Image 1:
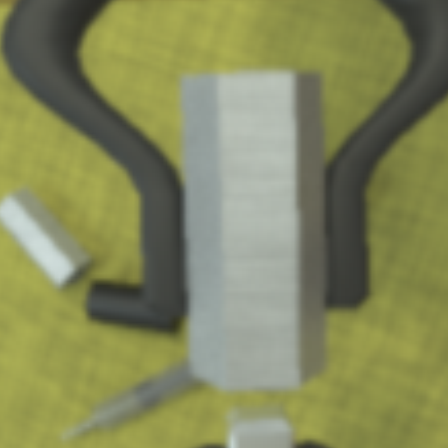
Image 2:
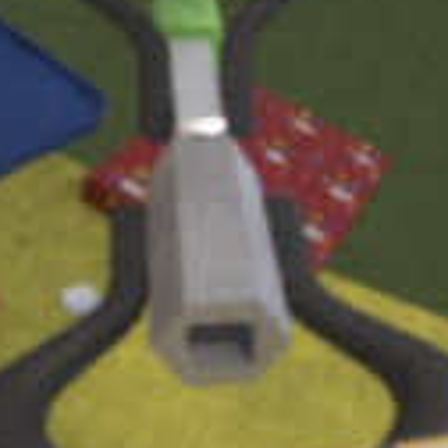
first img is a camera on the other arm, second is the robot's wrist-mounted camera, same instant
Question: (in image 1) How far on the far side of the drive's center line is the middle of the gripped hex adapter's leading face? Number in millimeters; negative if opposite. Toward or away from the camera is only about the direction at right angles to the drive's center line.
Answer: 3.3
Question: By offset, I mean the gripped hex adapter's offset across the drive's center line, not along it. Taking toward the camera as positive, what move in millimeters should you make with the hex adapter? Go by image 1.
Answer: 3.3 mm
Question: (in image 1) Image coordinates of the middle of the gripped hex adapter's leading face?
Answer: (258, 373)
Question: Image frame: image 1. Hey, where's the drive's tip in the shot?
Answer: (259, 412)
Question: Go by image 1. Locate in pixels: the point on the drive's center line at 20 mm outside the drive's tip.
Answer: (257, 281)
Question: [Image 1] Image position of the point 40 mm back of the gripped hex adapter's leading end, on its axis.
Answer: (252, 106)
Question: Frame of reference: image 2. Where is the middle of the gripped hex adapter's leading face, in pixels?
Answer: (201, 175)
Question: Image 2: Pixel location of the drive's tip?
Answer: (200, 146)
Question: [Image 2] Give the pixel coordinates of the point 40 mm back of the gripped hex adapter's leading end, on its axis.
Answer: (219, 324)
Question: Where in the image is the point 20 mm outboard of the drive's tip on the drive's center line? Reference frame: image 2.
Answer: (208, 207)
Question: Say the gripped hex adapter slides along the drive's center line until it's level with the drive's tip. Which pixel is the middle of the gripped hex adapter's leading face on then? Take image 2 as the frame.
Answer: (199, 160)
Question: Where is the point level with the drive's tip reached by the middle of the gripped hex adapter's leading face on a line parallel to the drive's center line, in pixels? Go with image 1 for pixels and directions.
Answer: (259, 405)
